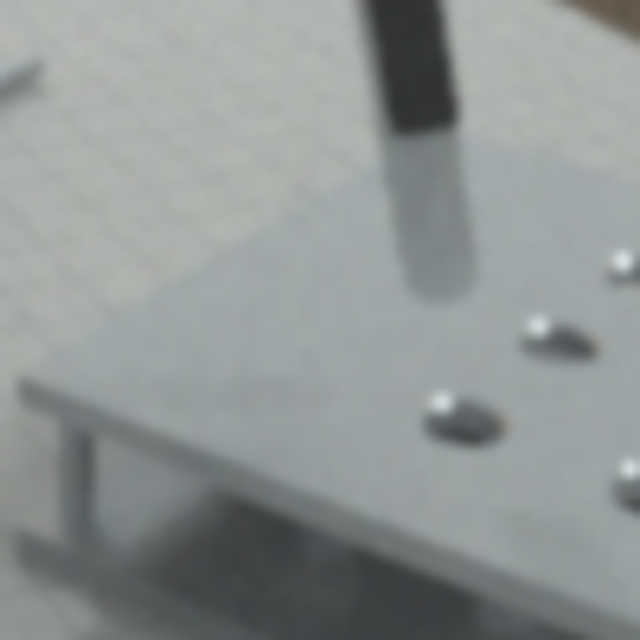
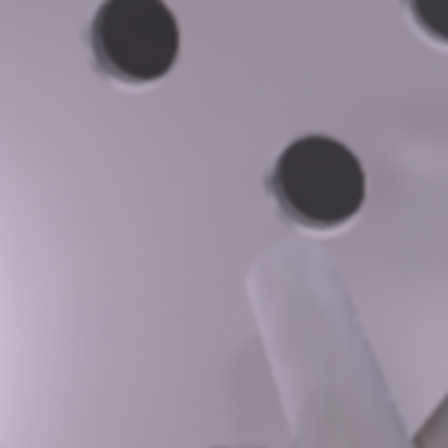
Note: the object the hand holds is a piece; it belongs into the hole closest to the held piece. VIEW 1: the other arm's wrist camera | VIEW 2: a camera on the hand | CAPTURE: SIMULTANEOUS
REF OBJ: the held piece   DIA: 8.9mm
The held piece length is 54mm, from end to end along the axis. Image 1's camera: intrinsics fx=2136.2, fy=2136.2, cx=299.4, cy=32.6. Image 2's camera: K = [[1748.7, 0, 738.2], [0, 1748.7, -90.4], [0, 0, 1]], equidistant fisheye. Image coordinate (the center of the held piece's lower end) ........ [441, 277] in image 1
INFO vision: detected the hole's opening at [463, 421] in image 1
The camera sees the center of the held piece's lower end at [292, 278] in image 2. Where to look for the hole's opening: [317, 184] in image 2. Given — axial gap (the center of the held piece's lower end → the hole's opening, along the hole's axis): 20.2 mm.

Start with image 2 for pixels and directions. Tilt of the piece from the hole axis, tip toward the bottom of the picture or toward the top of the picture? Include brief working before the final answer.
Tip at [292, 278]
20 mm back along its center line: [331, 386]
If it were straight, that would be at [237, 342]
The difference has a component of 48.2 px toward the bottom of the picture
At about 11.2 px/mm, that's 48.2 / 11.2 = 4.3 mm
Its rear end leans asin(4.3 / 20) = 12° that way, so its tip points toward the top of the picture
=> Up

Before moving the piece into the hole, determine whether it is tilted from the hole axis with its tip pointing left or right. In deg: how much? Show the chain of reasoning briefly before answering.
Tip at [292, 278]
20 mm back along its center line: [331, 386]
If it were straight, that would be at [237, 342]
The difference has a component of 85.9 px right
At about 11.46 px/mm, that's 85.9 / 11.46 = 7.5 mm
Its rear end leans asin(7.5 / 20) = 22° that way, so its tip points left
=> 22° left

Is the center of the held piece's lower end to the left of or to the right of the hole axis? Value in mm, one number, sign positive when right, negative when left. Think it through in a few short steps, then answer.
Tip at [292, 278], hole at [317, 184]
Gap along the axis ≈ 20.2 mm
Pushed straight in, it lands at [336, 225]
Its miss has a component of 18.0 px right
Scale that way ≈ 9.2 px/mm
Offset = 18.0 / 9.2 = 2.0 mm
=> 2.0

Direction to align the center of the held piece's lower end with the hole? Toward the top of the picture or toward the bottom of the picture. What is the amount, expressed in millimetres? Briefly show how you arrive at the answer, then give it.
Tip at [292, 278], hole at [317, 184]
Gap along the axis ≈ 20.2 mm
Pushed straight in, it lands at [336, 225]
Its miss has a component of 40.7 px toward the bottom of the picture
Scale that way ≈ 9.21 px/mm
Offset = 40.7 / 9.21 = 4.4 mm
=> 4.4 mm up
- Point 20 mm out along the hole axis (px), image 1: [476, 272]
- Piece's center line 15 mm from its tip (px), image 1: [427, 190]
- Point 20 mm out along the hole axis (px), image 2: [270, 231]
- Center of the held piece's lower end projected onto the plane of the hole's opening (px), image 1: [429, 430]
